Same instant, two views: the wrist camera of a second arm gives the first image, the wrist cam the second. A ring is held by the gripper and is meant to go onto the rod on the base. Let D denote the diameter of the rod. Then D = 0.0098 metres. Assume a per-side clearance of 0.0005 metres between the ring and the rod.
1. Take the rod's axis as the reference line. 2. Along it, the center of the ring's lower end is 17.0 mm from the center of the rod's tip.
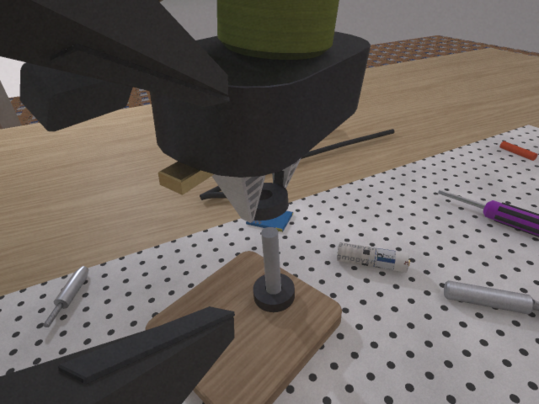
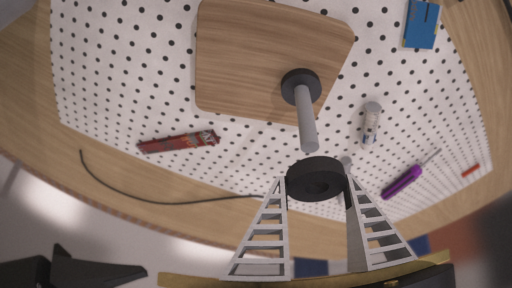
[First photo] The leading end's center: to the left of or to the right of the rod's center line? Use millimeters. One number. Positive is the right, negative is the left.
-1.9

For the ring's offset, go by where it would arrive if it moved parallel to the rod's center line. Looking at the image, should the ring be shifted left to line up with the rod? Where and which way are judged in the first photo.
No

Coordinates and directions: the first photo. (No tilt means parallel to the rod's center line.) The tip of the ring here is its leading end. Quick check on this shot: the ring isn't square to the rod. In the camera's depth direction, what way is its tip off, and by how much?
Toward the camera, 2°

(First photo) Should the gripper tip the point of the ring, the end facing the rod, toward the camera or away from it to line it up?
Away from it

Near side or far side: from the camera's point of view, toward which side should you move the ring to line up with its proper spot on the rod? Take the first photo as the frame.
Near side

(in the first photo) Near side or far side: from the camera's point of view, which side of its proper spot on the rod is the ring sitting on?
Far side
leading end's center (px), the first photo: (264, 206)
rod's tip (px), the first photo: (269, 232)
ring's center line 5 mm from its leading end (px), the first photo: (263, 199)
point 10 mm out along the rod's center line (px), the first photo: (268, 218)
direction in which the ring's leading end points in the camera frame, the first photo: [0.10, 0.85, 0.52]
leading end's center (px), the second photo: (315, 173)
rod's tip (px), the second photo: (310, 147)
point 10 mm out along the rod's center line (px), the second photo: (312, 164)
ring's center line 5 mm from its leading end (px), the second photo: (316, 183)
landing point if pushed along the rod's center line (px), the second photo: (311, 144)
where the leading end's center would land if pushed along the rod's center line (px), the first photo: (266, 231)

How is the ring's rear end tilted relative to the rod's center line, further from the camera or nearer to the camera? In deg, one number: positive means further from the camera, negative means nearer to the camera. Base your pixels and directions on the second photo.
-3

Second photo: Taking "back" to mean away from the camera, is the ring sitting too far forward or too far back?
too far forward

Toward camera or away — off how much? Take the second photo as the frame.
2.3 mm toward the camera.
